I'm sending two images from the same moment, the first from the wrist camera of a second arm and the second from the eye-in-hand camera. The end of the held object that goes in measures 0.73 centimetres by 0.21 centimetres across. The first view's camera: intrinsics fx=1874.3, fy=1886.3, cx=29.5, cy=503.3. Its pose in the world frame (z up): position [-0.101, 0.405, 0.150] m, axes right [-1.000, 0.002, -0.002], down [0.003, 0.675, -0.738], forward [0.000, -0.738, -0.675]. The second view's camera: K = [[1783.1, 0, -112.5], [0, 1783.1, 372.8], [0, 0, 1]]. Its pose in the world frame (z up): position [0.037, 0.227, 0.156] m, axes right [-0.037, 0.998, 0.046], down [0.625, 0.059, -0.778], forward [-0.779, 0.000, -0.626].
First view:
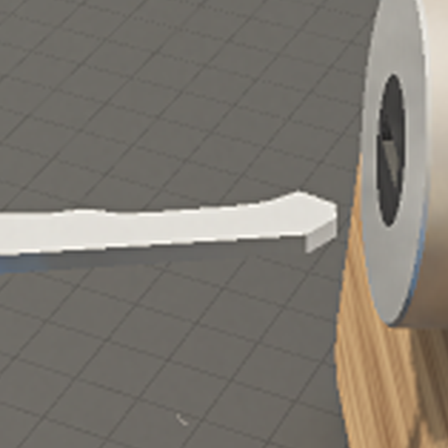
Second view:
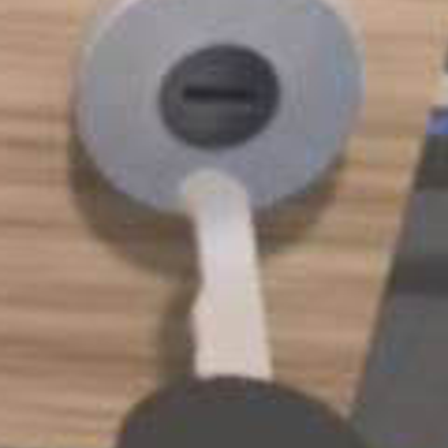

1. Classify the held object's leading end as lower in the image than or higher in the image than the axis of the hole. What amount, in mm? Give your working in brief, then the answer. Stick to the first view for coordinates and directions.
Leading end at (335, 220), hole at (390, 150)
Gap along the axis ≈ 4.1 mm
Pushed straight in, it lands at (379, 219)
Its miss has a component of 69.1 px toward the bottom of the picture
Scale that way ≈ 11.28 px/mm
Offset = 69.1 / 11.28 = 6.1 mm
So: lower, 6.1 mm

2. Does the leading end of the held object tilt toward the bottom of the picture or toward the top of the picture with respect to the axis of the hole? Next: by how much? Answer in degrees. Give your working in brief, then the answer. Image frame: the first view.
Leading end at (335, 220)
30 mm back along its center line: (10, 241)
If it were straight, that would be at (9, 221)
The difference has a component of 21.1 px toward the bottom of the picture
At about 10.98 px/mm, that's 21.1 / 10.98 = 1.9 mm
Its tail end leans asin(1.9 / 30) = 4° that way, so its leading end points toward the top of the picture
So: up, 4°

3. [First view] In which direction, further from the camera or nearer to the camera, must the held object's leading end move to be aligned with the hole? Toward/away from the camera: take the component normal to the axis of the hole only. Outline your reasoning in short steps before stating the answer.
The first view: leading end at (335, 220), hole at (390, 150)
The second view: leading end at (208, 176), hole at (218, 97)
Let g be the gap along the axis, d the offset away from the first view's camera, and s the offset downward in the first view
s ≈ 6.1 mm
In the first view it looks 4.8 mm out along the axis: 0.98 g + 0.19 d = 4.8
In the second view it looks -2.8 mm across the axis (right is positive): -0.97 d + 0.23 s = -2.8
Solving: g = 4.1 mm, d = 4.3 mm
So: nearer

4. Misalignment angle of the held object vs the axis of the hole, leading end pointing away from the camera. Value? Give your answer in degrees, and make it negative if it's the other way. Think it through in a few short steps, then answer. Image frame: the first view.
If it were straight, the held object would be seen about 81° from end-on
It's seen about 85° from end-on
Its tail end leans 85 - 81 = 4° further from the camera, so its leading end points nearer to the camera
So: -4
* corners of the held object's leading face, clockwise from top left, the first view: (334, 203), (336, 216), (336, 236), (334, 223)
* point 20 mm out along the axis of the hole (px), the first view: (166, 151)
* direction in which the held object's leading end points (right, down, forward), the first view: [1.00, -0.05, -0.08]
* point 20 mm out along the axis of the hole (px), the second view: (240, 199)
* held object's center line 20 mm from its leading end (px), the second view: (221, 297)
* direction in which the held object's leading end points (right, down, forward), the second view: [0.06, -0.69, 0.72]
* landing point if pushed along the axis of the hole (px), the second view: (204, 157)

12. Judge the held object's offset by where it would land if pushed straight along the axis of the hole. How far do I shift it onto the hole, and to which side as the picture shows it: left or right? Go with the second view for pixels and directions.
2.7 mm to the right

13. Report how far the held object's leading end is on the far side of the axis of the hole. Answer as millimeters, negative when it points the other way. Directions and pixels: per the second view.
7.0

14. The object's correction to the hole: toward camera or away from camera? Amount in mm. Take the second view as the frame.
Toward camera, 7.0 mm.
